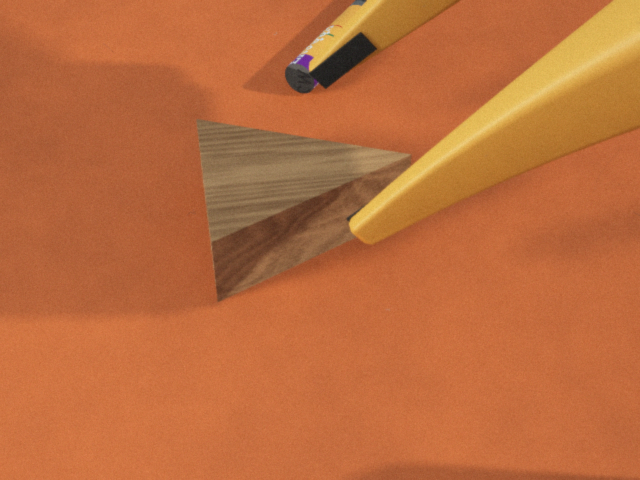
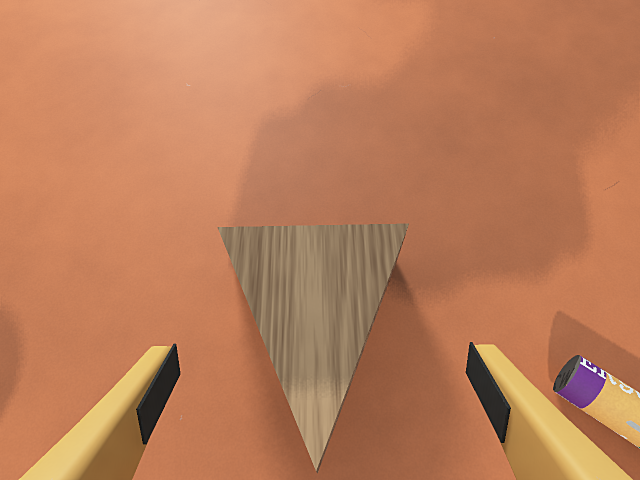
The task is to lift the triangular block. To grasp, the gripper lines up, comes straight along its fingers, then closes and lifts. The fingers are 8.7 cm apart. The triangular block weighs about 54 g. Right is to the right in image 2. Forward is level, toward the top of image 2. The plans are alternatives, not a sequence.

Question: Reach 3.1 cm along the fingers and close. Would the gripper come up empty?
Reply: No

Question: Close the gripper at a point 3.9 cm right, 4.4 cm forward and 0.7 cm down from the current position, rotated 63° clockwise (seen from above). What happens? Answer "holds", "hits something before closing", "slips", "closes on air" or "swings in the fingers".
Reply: slips

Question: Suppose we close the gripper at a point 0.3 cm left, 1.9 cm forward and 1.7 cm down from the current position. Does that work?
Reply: Yes

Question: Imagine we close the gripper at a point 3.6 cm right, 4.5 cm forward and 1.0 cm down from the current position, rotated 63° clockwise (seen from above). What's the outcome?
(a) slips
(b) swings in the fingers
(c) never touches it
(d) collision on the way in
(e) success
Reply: a

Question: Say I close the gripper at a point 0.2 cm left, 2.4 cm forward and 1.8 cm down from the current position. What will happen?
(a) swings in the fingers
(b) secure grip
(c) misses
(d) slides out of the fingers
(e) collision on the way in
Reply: b

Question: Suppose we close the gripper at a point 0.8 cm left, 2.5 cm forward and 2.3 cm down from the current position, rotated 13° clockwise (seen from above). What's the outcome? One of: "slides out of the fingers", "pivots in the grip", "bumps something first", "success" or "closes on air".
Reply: success

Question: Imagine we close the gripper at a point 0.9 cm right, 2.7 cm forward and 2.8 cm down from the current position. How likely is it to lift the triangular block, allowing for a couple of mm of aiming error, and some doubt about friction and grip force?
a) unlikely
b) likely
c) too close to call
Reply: b
